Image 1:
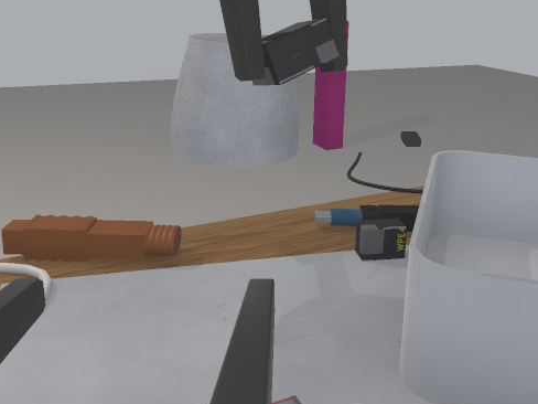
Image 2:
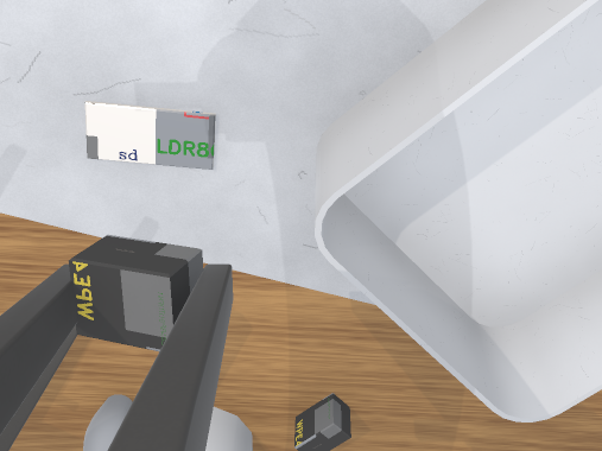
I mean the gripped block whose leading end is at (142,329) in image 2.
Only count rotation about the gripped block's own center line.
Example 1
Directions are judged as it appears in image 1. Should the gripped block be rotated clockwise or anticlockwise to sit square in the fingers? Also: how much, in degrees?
clockwise, 17°
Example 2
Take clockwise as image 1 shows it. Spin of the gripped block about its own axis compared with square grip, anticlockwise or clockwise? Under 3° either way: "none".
anticlockwise
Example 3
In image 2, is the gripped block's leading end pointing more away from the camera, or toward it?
away
